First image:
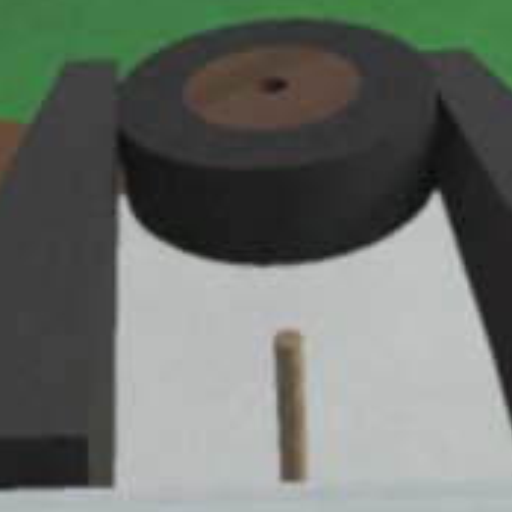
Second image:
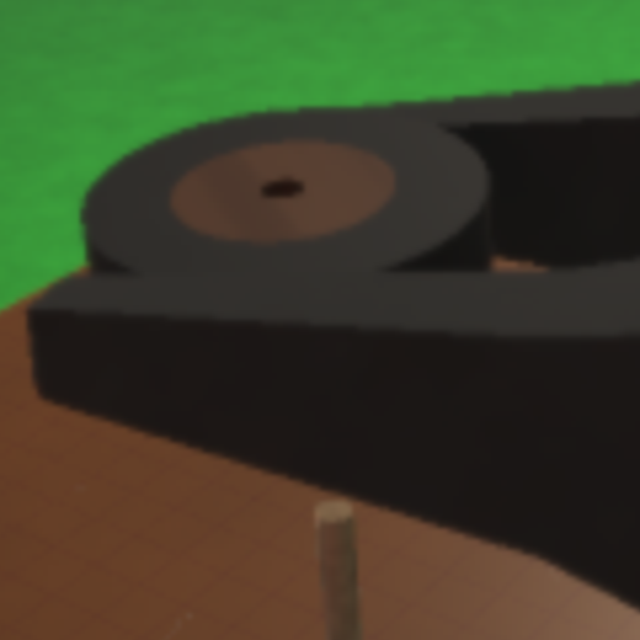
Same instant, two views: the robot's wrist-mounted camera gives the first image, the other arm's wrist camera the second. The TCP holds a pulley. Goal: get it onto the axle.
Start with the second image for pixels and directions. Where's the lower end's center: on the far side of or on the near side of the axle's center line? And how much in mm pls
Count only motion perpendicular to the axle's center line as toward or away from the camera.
far side, 0.9 mm
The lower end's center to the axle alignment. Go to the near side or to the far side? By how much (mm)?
near side, 0.9 mm
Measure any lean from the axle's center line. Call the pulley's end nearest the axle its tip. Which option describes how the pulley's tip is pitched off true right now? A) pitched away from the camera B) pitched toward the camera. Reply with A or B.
A
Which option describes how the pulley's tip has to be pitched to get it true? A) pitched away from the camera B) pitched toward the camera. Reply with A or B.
B
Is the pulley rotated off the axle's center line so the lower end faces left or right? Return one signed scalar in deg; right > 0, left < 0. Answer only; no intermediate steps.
1
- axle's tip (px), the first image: (288, 338)
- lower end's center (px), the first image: (280, 179)
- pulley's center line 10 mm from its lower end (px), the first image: (273, 108)
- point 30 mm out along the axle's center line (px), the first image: (279, 131)
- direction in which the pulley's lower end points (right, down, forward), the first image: [0.12, 0.92, 0.38]
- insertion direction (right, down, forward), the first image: [0.07, 0.92, 0.38]
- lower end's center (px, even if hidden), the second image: (295, 310)
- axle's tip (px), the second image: (333, 510)
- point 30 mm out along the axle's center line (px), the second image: (312, 236)
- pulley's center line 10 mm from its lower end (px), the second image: (285, 217)
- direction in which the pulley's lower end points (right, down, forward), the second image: [0.10, 0.93, 0.36]
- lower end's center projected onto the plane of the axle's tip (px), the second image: (311, 507)
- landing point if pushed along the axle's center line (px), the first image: (286, 327)
